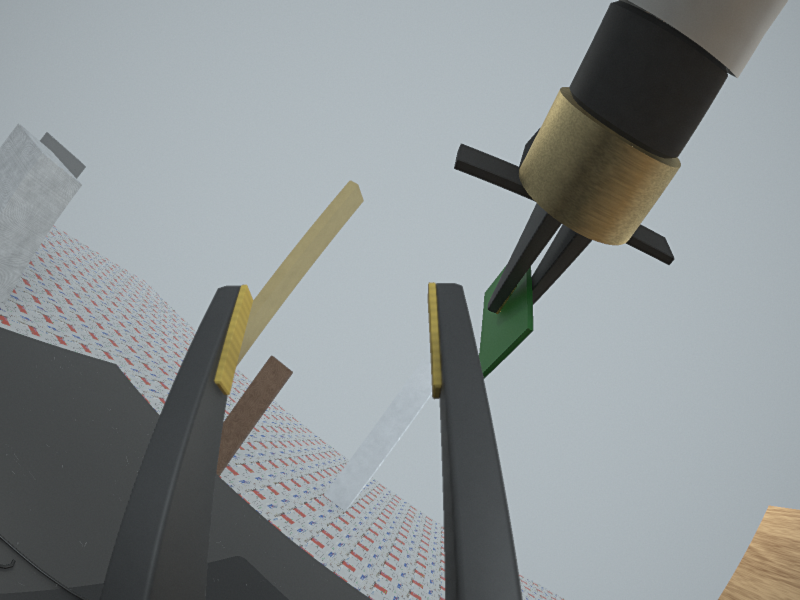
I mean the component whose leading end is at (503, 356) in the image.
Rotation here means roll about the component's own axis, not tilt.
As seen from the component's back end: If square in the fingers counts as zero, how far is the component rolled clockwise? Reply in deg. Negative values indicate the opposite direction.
-6
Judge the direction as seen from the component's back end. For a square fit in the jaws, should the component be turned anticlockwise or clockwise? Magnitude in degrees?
Clockwise, 6°
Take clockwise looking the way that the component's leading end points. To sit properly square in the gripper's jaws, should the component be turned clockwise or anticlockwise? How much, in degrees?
Clockwise, 6°
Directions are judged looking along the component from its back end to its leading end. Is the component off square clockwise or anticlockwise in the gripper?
Anticlockwise
